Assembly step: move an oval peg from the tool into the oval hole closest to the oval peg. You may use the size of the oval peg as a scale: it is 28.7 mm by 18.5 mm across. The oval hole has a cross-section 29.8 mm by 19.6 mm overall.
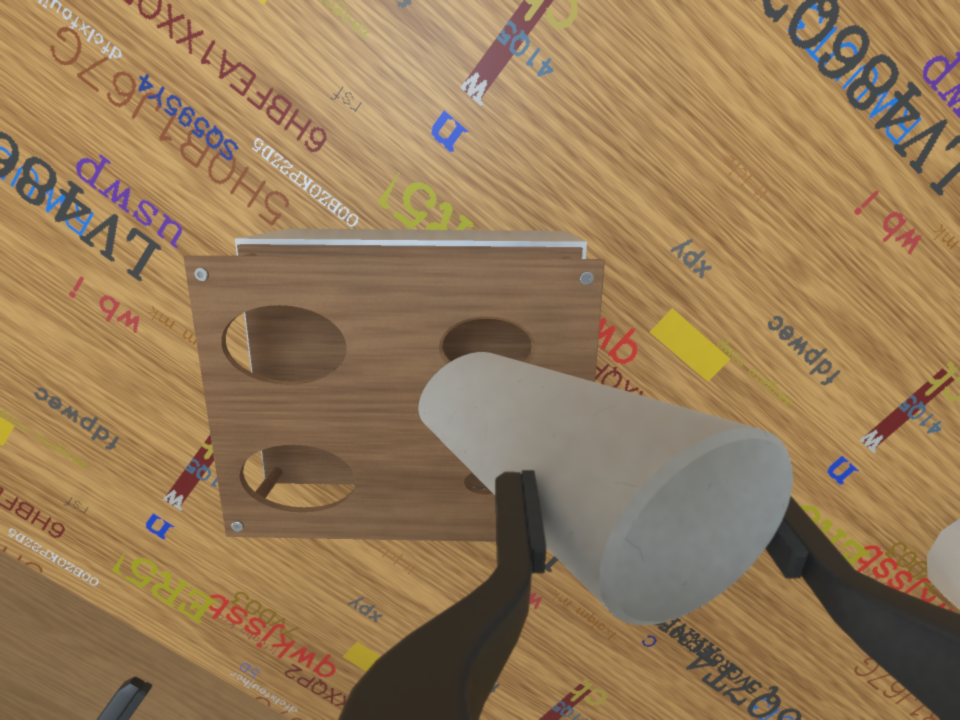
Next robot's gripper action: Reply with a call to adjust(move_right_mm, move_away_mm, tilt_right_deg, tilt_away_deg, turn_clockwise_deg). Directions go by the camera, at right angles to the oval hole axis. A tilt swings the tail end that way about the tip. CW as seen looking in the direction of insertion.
adjust(6.8, -4.9, -18, 12, 31)
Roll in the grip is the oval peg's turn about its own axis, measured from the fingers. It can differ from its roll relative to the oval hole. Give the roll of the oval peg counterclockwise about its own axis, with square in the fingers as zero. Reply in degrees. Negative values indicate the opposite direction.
32.9
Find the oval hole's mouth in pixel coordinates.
(487, 348)
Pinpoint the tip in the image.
(463, 390)
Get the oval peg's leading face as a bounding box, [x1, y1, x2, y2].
[421, 355, 502, 426]
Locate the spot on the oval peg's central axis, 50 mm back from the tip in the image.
(537, 432)
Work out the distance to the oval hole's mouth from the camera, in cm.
17.4 cm
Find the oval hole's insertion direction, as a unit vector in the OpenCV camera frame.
[0.02, -0.30, 0.96]
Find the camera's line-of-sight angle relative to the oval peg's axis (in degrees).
19.3 degrees
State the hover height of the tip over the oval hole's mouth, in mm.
26 mm
